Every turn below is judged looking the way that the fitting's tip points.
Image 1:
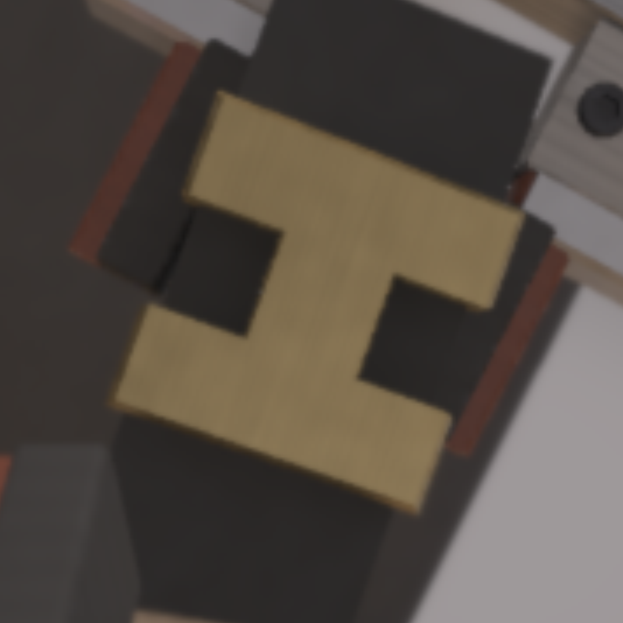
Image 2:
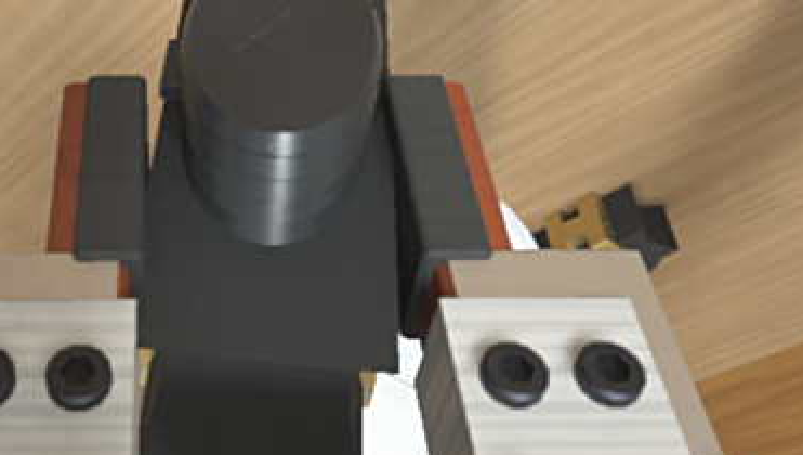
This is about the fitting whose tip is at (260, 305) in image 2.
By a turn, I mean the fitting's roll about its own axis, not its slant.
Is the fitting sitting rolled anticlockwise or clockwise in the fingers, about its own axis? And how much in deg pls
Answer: 8 deg clockwise
